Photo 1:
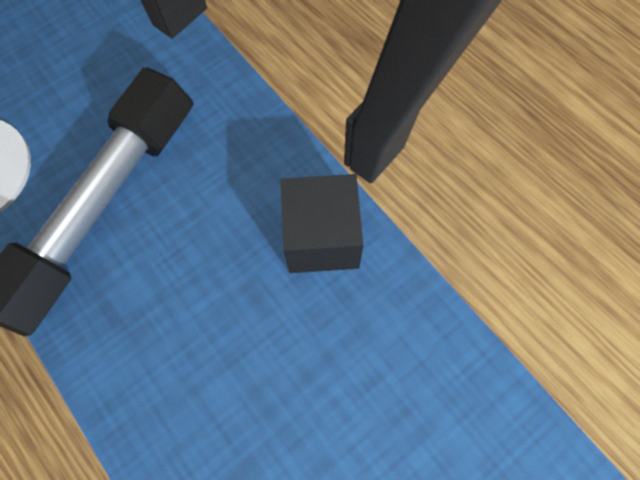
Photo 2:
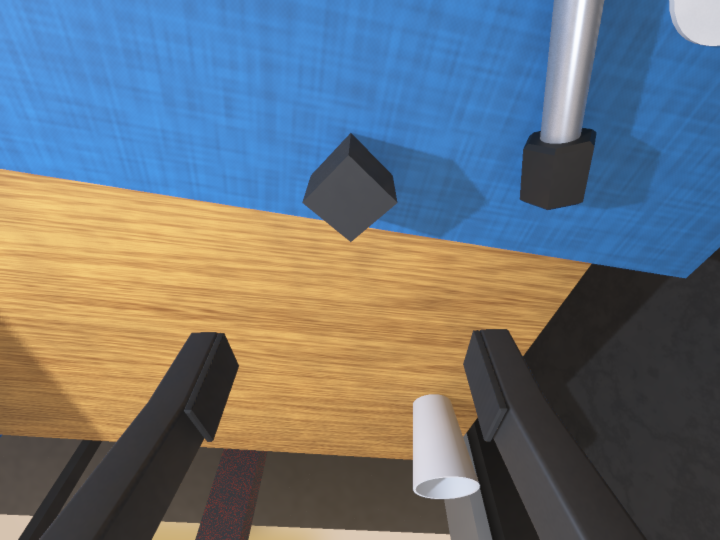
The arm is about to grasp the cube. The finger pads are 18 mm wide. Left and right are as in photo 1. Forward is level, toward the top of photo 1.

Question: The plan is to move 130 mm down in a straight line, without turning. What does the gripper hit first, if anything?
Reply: Nothing
